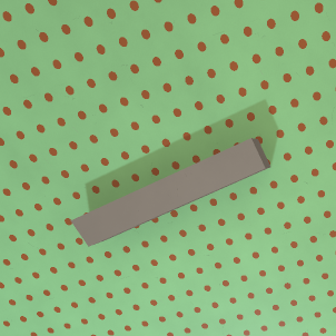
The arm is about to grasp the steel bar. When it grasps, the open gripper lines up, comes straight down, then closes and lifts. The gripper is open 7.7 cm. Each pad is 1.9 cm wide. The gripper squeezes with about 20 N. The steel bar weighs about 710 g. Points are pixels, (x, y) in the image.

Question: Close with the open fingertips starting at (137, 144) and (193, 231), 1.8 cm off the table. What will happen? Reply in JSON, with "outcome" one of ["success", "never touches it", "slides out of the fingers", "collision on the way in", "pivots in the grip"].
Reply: {"outcome": "success"}
